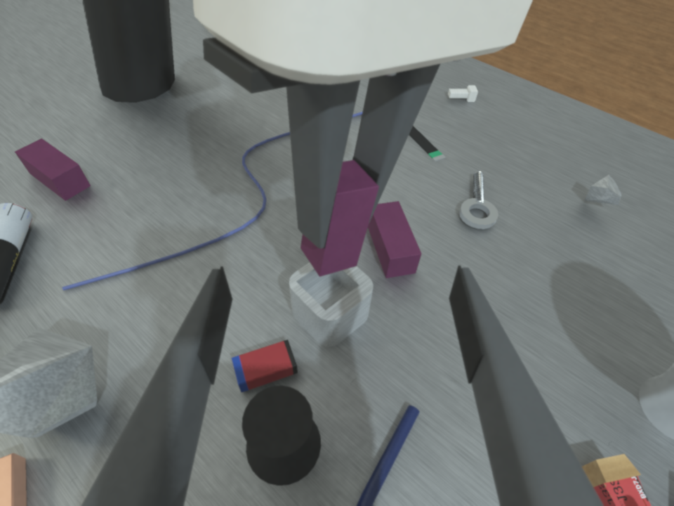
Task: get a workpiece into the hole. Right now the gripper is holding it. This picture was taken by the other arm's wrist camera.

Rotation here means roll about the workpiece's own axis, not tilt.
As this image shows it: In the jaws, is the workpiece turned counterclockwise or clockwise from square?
clockwise
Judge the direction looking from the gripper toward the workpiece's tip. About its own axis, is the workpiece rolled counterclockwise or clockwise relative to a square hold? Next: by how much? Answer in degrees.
14° clockwise
